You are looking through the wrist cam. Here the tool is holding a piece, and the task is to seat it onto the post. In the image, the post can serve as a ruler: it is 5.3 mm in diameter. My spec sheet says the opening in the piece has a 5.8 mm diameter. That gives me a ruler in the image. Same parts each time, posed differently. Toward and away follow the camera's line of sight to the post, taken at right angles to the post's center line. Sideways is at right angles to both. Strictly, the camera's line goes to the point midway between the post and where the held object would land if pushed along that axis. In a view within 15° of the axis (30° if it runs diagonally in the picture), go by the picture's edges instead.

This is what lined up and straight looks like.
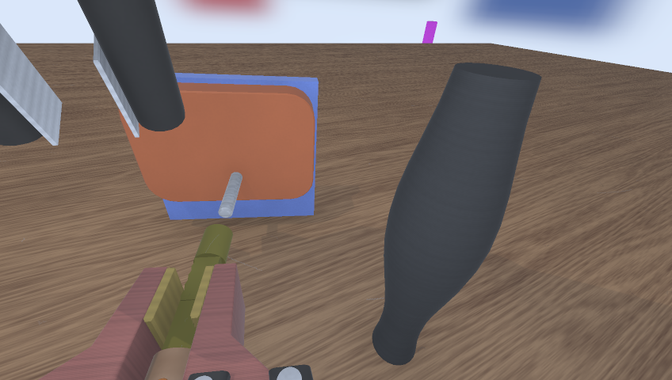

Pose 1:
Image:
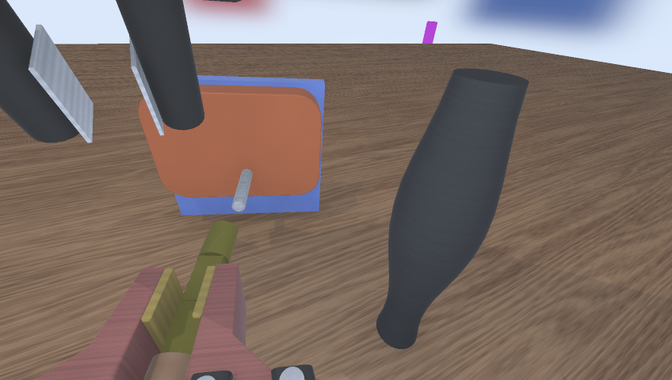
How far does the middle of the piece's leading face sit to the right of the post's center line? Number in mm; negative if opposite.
-2.7
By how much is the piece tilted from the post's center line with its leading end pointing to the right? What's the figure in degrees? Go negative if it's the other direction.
2
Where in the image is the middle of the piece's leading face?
x=224, y=229
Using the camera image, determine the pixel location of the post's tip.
x=238, y=208
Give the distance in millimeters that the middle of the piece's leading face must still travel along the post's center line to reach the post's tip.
16.6 mm

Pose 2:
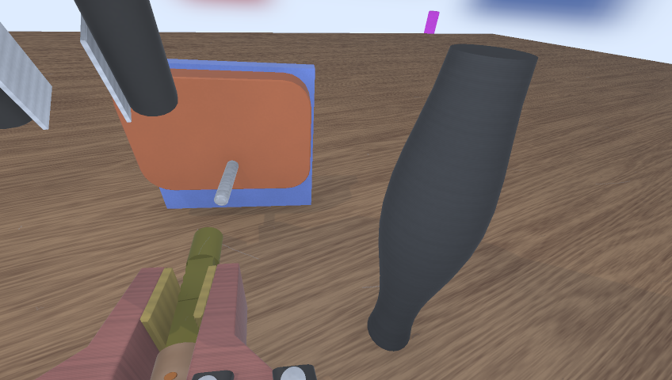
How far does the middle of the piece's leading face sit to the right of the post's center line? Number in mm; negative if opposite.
0.0
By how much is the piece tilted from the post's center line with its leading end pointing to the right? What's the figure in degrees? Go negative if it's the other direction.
-4
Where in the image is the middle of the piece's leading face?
x=208, y=236
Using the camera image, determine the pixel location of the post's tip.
x=220, y=202
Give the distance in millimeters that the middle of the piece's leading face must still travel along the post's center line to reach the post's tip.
13.4 mm

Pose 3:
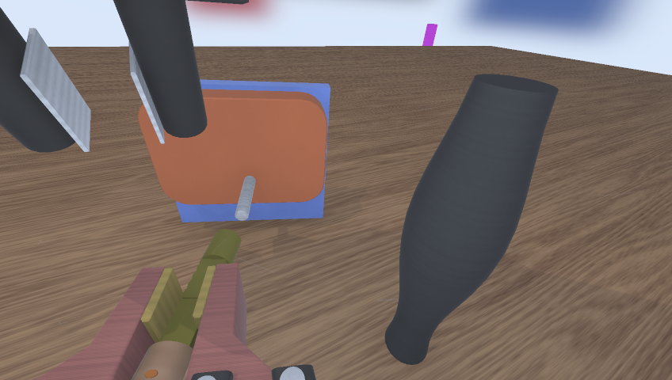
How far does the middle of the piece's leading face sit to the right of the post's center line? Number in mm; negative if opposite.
-2.8
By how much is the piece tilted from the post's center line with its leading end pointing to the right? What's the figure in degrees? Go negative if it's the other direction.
7
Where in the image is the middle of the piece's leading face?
x=227, y=239
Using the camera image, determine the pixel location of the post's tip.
x=241, y=217
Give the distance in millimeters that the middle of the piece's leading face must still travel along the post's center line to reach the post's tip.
11.6 mm

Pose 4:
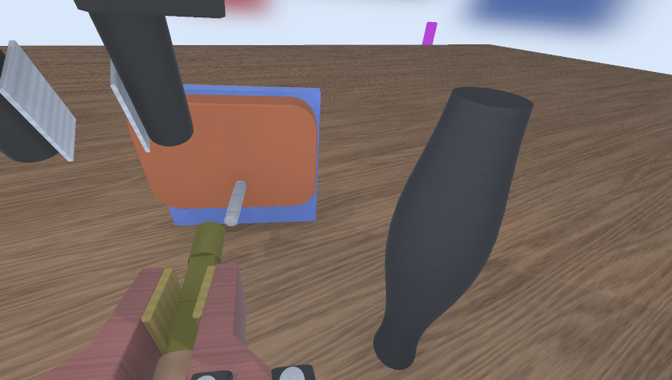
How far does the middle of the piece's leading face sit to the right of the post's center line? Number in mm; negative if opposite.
-5.8
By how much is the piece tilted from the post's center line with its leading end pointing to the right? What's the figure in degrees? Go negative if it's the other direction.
-5
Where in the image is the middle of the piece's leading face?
x=211, y=230
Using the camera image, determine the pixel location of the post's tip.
x=230, y=223
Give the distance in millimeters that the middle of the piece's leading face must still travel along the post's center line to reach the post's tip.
10.7 mm

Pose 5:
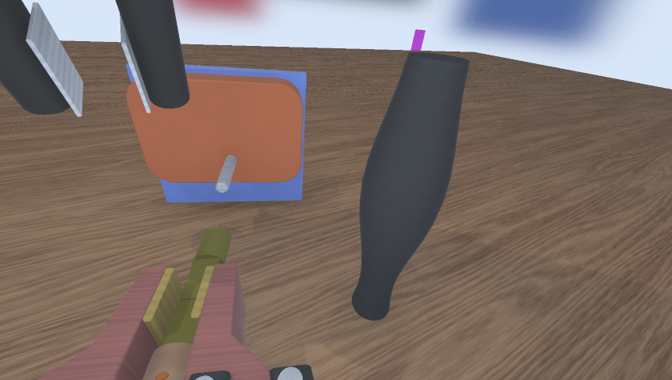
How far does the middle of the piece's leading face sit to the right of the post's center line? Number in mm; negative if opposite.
4.0
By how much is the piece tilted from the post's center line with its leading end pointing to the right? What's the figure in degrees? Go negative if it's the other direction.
1
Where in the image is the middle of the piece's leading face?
x=217, y=237
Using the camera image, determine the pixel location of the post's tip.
x=221, y=189
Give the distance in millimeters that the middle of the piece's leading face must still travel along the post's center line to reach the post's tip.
27.2 mm

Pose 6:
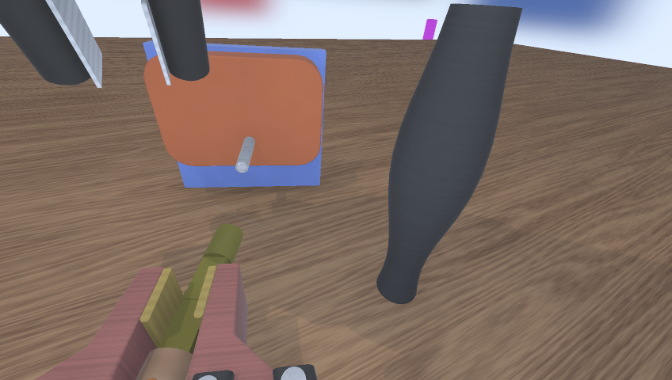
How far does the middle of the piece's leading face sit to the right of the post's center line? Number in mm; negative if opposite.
2.4
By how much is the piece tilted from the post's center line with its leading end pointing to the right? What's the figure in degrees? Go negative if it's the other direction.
7
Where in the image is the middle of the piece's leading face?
x=230, y=233
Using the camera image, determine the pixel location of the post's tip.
x=241, y=169
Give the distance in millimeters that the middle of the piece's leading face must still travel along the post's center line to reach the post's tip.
28.0 mm

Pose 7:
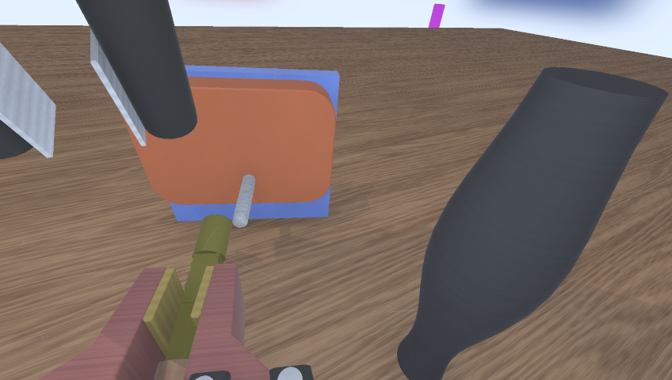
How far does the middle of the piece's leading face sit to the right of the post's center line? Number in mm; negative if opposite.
-7.3
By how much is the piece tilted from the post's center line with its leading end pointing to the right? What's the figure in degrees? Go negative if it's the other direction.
-3
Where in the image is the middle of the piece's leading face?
x=217, y=221
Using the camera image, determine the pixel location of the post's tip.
x=239, y=224
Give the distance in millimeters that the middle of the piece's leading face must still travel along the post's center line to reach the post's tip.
1.0 mm
